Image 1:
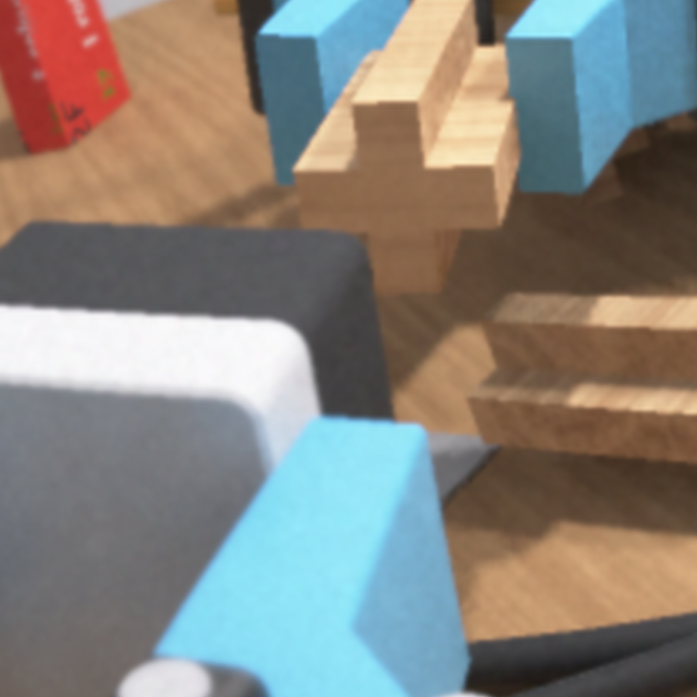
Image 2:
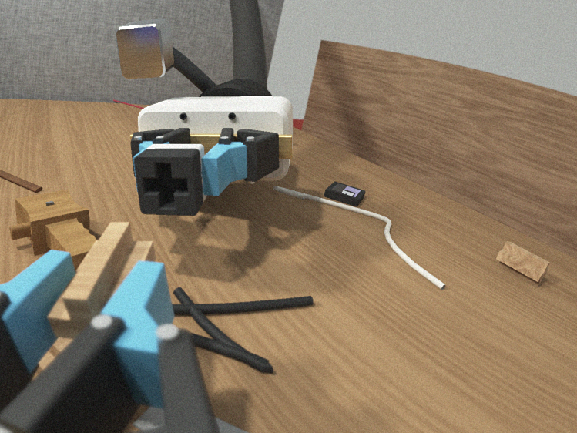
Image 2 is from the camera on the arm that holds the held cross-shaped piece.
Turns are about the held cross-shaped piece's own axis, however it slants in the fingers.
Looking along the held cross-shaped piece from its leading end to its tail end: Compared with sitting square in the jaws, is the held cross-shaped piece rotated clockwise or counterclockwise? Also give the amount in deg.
0°

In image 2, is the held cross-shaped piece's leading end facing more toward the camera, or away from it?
away

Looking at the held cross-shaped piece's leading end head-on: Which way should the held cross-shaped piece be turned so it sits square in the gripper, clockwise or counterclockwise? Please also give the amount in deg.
0°
